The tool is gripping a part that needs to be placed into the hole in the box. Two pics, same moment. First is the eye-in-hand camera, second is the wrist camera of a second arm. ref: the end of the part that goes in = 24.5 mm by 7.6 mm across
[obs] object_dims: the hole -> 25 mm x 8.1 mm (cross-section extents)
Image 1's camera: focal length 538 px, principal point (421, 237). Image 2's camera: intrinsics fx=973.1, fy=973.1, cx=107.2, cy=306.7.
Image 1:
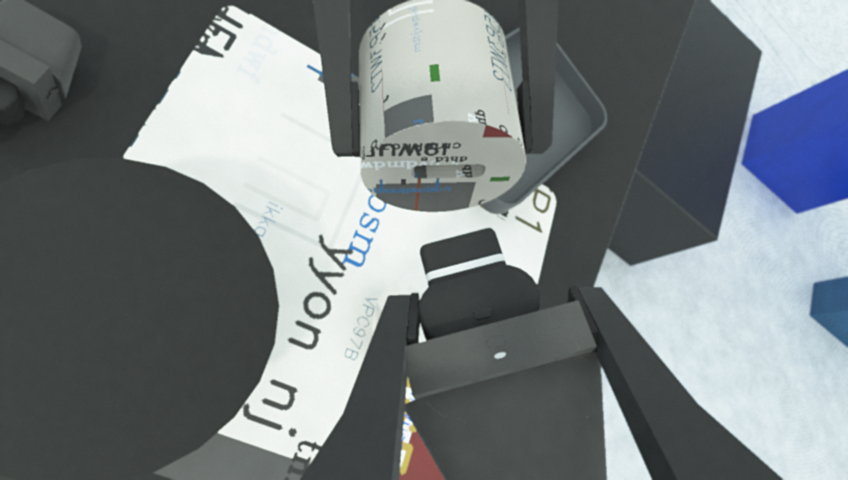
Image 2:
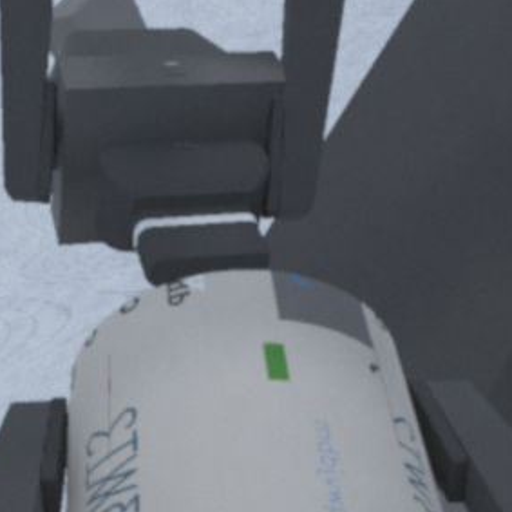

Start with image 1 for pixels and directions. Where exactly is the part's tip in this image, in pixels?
(456, 240)
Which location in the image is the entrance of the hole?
(448, 171)
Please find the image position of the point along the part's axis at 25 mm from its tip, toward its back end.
(479, 315)
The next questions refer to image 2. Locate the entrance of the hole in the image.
(222, 386)
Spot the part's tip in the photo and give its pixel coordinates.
(209, 270)
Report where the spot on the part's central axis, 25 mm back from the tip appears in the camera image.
(178, 190)
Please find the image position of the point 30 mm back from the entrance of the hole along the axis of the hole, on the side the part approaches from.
(208, 267)
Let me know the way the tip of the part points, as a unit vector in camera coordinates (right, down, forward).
[0.18, 0.69, -0.70]
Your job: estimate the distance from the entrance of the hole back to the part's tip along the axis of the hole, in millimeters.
26.9
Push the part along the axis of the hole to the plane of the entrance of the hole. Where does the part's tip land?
(221, 377)
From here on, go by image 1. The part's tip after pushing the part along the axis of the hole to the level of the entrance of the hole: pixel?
(449, 167)
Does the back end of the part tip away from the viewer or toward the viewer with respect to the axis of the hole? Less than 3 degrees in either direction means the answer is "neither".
neither
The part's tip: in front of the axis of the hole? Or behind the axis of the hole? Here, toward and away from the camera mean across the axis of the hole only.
in front
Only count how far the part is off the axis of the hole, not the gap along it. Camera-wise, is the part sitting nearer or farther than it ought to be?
nearer
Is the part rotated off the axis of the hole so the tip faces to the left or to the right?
left
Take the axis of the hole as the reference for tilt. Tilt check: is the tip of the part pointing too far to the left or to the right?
left
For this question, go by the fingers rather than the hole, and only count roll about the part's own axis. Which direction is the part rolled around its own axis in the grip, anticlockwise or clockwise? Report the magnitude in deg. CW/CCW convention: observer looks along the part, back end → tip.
1 degree anticlockwise
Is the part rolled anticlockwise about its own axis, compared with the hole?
yes
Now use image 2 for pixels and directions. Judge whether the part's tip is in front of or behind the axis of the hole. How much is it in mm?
2.1 mm in front
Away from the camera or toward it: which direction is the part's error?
Toward the camera.
